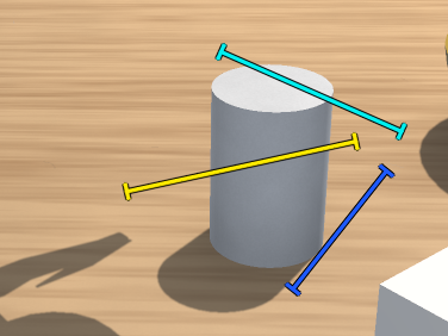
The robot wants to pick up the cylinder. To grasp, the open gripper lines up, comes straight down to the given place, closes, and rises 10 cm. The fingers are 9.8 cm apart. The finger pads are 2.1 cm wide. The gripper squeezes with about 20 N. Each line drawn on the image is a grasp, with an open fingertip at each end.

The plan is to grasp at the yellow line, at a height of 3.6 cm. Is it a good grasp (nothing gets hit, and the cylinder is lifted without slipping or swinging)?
Yes
